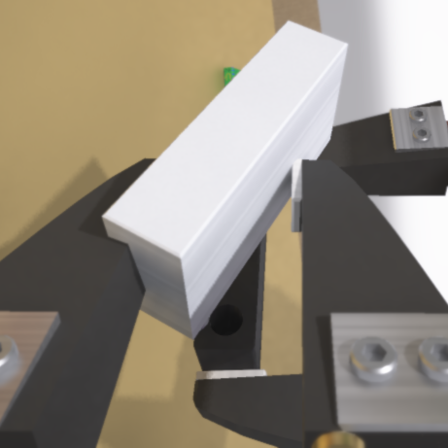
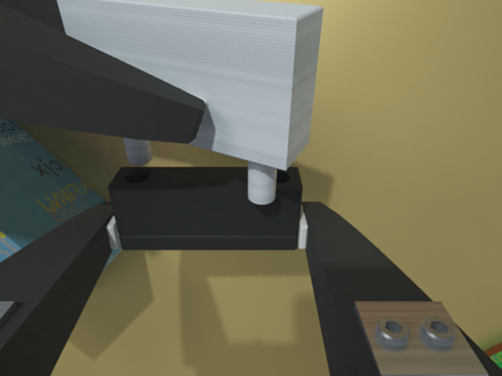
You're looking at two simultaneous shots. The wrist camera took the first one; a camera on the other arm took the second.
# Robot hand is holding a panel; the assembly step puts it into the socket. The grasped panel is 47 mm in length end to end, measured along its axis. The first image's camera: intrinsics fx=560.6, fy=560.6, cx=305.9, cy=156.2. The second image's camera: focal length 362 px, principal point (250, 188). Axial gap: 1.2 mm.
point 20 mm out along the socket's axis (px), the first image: (226, 193)

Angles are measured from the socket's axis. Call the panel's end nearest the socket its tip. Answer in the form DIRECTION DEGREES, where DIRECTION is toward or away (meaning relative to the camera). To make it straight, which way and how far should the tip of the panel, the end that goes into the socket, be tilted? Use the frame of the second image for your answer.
toward 4

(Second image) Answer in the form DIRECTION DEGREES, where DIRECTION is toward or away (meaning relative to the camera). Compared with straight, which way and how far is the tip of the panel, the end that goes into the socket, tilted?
away 4

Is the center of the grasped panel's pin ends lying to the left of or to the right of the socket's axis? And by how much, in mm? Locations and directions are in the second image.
left, 3.1 mm

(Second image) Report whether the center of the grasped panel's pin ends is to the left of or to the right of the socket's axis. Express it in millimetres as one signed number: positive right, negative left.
-3.1

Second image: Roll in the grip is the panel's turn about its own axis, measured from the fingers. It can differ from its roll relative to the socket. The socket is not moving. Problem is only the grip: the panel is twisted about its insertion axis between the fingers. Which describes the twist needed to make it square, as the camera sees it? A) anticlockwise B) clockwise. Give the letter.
A

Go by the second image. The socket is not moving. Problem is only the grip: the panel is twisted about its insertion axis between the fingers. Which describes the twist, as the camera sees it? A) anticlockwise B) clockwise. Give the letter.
B

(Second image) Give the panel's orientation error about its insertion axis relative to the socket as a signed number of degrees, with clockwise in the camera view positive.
27°
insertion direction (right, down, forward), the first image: [-0.02, 0.64, 0.76]

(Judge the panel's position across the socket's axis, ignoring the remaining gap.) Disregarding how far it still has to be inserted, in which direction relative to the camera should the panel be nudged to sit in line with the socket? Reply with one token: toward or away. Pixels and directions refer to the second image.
away
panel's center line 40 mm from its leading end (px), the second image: (182, 32)
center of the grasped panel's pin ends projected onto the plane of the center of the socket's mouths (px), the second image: (197, 181)
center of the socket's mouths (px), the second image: (207, 177)
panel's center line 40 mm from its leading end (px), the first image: (244, 139)
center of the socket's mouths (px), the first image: (233, 240)
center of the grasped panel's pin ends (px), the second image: (196, 177)
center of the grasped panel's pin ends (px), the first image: (242, 247)
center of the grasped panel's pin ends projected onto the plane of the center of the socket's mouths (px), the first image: (243, 249)
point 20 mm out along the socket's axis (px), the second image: (202, 113)
